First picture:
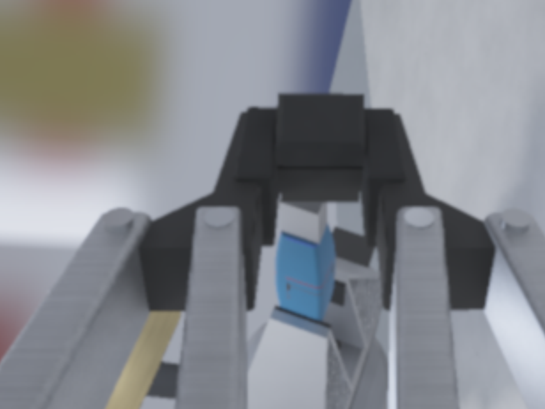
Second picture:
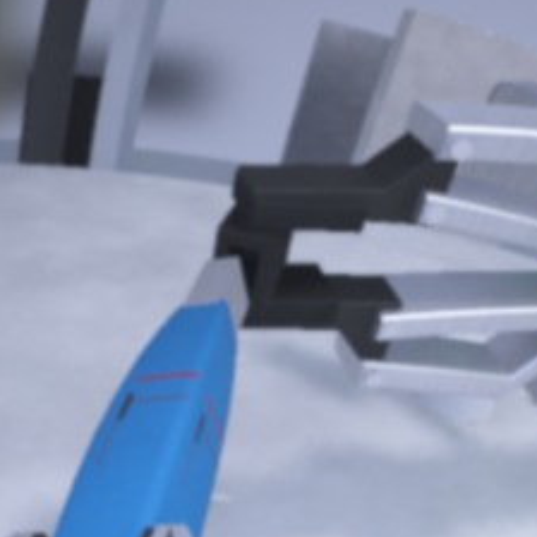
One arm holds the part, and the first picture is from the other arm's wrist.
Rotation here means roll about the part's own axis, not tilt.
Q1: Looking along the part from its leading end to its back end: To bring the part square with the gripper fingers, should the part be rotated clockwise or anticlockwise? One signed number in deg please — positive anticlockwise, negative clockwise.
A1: 0.0
